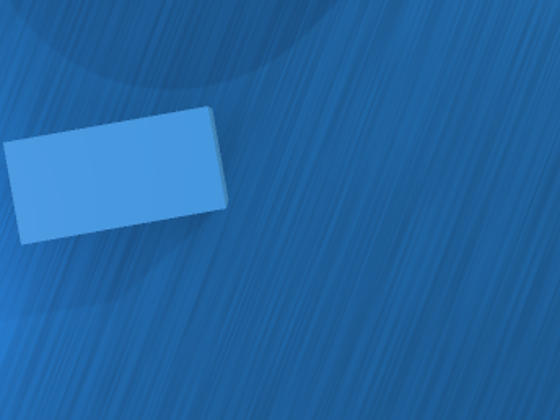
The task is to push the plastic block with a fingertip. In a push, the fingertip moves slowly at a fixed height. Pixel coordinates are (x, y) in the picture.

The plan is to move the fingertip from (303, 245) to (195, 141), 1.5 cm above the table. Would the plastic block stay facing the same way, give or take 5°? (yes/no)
no
